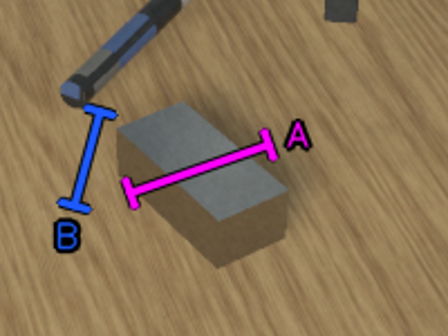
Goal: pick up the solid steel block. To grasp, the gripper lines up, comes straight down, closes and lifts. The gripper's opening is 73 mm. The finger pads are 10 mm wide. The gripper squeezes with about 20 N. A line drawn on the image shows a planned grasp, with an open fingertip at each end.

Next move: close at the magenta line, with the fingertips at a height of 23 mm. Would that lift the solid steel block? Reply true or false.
true
